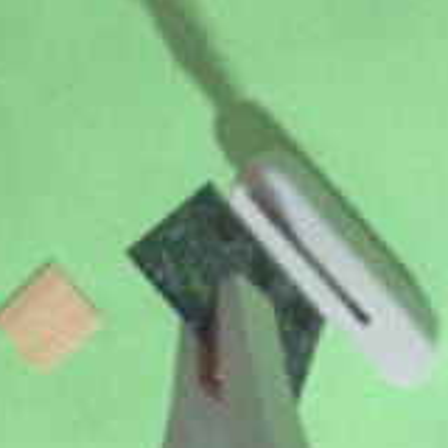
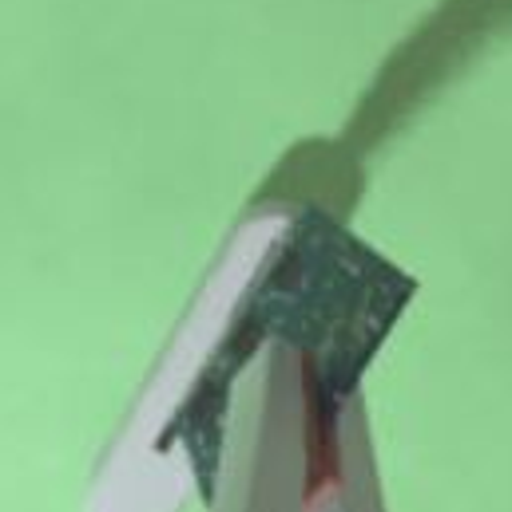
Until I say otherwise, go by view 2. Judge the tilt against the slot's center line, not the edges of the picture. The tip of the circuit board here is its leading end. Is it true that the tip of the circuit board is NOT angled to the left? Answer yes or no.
no

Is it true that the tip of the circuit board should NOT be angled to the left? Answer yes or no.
yes

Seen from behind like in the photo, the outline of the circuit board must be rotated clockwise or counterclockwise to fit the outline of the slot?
counterclockwise

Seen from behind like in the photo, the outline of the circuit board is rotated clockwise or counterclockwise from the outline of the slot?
clockwise

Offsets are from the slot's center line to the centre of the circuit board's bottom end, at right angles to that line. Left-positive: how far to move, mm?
4 mm

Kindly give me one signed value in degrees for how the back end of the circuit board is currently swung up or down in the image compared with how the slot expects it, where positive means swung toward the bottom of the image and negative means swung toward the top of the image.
+4°

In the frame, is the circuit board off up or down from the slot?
up

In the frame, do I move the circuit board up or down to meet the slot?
down

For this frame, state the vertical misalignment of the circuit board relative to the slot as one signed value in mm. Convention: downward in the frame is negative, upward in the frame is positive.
+10 mm
